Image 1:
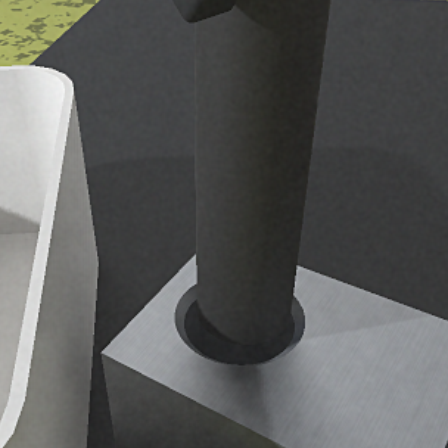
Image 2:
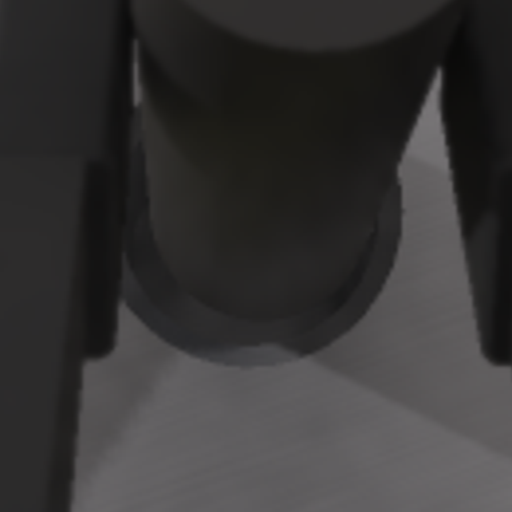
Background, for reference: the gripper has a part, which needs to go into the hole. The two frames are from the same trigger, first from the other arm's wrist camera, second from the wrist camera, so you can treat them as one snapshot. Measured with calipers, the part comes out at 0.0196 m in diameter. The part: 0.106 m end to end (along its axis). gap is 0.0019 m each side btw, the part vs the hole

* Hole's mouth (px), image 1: (239, 316)
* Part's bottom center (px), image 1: (243, 310)
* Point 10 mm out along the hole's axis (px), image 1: (241, 281)
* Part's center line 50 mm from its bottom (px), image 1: (256, 88)
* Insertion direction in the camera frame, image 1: [0.05, 0.75, 0.66]
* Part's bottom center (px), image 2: (260, 206)
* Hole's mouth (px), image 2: (249, 207)
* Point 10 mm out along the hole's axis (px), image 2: (251, 188)
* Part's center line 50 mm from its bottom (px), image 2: (278, 89)
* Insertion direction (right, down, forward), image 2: [-0.02, 0.39, 0.92]
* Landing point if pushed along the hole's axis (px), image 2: (260, 209)
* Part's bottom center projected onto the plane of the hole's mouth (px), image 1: (243, 314)
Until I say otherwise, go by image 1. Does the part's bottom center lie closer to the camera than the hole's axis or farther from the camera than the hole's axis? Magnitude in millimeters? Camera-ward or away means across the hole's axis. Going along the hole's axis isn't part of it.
Farther, 0.6 mm
